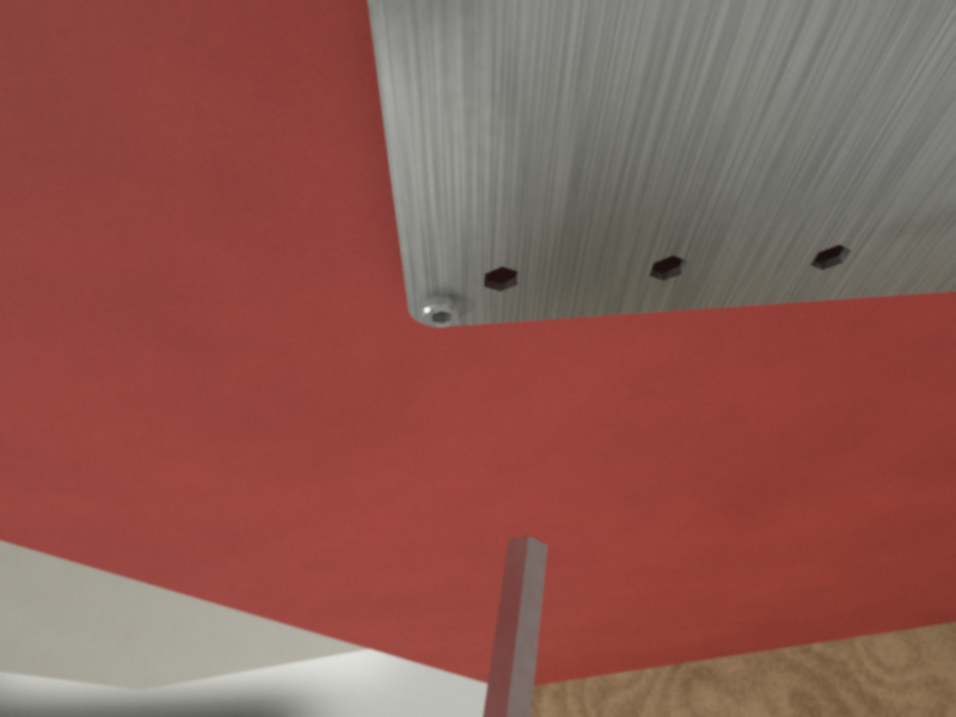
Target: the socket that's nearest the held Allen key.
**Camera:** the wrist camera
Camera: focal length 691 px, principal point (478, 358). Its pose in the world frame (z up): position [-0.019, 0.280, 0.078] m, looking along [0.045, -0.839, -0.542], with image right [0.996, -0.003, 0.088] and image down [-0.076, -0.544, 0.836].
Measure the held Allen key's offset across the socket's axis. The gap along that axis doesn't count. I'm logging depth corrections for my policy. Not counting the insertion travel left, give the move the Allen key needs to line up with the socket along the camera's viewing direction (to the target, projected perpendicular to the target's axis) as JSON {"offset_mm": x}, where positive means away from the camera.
{"offset_mm": -1}
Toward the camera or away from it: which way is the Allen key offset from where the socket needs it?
Away
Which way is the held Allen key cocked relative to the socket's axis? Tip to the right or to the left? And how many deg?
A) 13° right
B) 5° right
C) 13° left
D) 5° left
A
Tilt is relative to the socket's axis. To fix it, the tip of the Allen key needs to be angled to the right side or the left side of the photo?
It needs to be angled to the left side.
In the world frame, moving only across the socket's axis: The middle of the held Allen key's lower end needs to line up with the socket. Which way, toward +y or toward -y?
+y
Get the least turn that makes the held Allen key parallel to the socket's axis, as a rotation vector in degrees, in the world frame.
[12, 14, 0]
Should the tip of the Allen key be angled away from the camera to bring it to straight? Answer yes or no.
no
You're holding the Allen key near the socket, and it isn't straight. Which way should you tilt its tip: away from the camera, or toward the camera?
toward
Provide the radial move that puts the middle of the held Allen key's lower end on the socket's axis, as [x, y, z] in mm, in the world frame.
[1.2, 0.9, 0.0]
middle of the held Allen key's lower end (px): (527, 545)
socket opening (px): (501, 279)
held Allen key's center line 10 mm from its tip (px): (518, 620)
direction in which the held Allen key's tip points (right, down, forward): [0.16, -0.70, 0.70]
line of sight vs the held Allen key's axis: 60°
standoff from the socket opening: 44 mm
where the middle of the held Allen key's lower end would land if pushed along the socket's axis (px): (493, 283)
